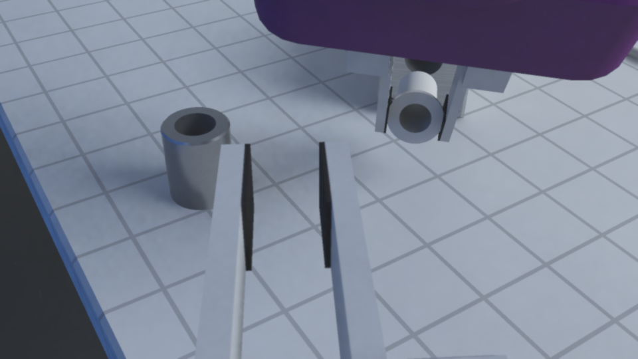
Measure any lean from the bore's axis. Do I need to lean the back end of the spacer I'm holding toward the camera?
No.

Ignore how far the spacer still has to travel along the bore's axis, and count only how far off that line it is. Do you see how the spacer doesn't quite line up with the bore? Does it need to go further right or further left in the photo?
It needs to go further right.

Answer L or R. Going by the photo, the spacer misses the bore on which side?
L
